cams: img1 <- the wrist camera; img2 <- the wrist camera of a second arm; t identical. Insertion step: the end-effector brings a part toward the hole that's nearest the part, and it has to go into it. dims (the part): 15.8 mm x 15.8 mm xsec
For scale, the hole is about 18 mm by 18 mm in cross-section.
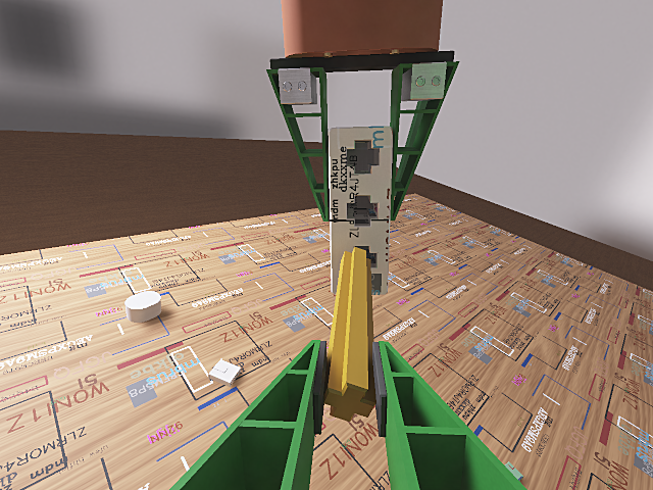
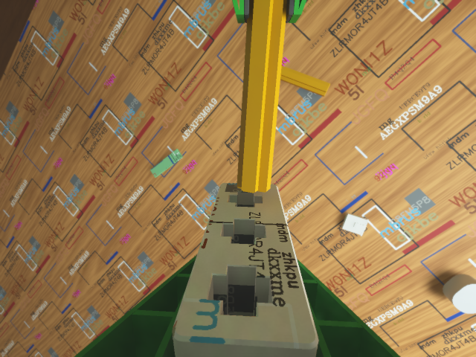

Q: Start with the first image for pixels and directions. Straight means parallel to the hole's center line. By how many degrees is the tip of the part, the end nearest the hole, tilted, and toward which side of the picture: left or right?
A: 3° to the right
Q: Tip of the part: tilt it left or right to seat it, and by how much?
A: Left by 3°
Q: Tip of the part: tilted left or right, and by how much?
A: Right by 3°
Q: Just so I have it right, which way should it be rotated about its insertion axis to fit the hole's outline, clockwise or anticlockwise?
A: Anticlockwise
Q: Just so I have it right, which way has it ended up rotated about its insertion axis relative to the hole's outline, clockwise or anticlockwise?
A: Clockwise
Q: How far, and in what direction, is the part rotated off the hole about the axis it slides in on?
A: 20 degrees clockwise
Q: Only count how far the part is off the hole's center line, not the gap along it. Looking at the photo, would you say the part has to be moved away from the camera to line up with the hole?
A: Yes
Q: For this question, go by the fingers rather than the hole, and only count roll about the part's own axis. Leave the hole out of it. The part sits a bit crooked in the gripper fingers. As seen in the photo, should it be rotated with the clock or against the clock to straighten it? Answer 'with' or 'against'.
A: against
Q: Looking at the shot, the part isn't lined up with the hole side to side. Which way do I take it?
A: Right
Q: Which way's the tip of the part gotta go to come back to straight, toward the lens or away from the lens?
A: Away
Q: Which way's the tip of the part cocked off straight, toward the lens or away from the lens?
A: Toward
